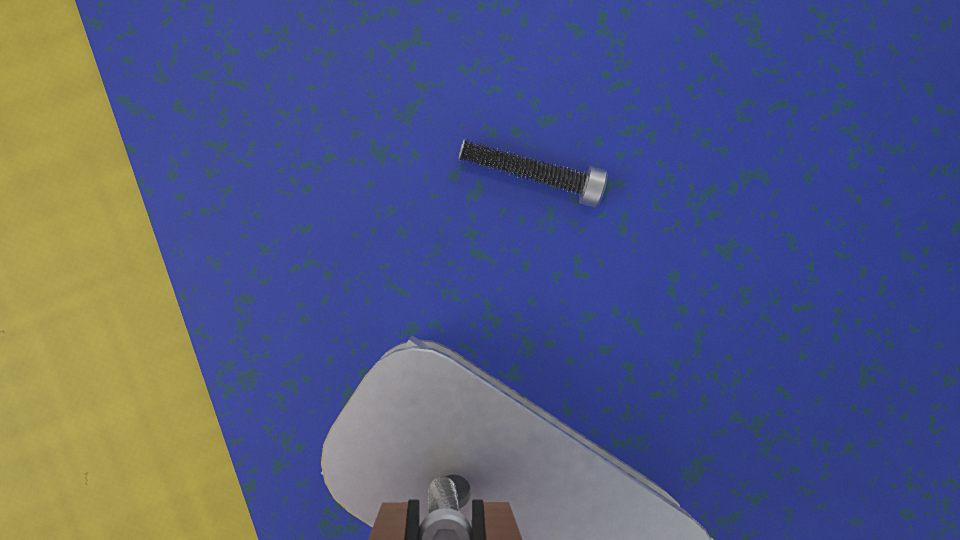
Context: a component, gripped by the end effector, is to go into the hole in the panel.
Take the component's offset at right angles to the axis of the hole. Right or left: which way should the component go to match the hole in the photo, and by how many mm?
Right, 2.3 mm
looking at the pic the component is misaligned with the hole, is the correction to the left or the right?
to the right
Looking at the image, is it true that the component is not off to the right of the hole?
Yes
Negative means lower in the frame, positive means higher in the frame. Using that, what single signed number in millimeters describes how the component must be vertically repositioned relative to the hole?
-0.8 mm
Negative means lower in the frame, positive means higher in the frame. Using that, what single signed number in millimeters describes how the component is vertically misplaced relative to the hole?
+0.8 mm
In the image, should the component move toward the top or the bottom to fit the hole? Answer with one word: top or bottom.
bottom
